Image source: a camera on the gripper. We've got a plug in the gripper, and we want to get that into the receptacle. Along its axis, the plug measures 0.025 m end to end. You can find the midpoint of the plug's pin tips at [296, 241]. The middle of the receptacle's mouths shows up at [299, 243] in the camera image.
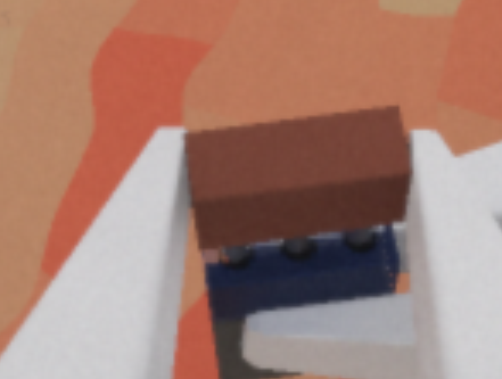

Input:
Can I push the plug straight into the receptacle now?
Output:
Yes. It's lined up and straight, so slide it straight in.
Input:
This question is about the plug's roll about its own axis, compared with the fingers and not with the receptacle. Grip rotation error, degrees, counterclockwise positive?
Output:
+9°
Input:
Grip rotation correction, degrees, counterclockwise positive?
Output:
-9°
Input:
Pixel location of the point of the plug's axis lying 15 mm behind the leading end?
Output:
[297, 189]
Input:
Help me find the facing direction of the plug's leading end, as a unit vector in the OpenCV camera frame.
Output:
[-0.03, 0.49, 0.87]
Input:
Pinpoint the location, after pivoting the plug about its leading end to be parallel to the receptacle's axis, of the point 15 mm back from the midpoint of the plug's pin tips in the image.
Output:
[297, 189]
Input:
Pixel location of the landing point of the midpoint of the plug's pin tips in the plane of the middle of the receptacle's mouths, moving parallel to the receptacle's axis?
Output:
[296, 241]
